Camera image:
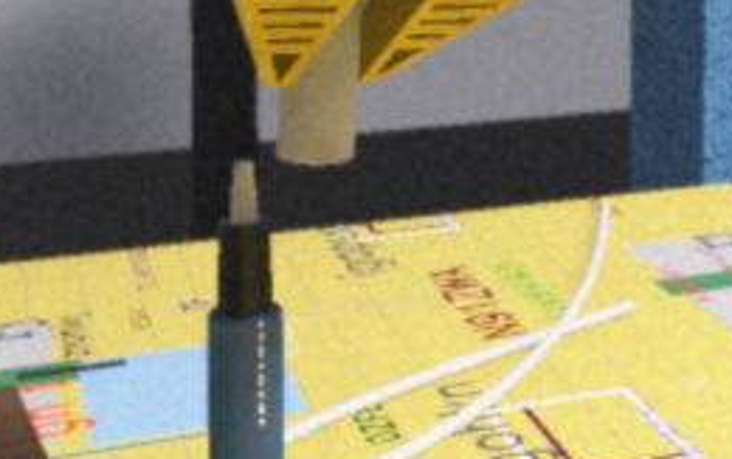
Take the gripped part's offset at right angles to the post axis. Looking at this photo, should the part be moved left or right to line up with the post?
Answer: It should be moved left.

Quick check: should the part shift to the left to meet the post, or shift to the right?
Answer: It should shift to the left.

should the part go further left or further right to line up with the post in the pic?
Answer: further left

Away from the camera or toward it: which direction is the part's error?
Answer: Toward the camera.

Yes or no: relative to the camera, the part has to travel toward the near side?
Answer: No

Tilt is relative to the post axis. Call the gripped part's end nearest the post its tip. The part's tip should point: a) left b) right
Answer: b

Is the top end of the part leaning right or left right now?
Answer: Right

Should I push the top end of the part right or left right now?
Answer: Left
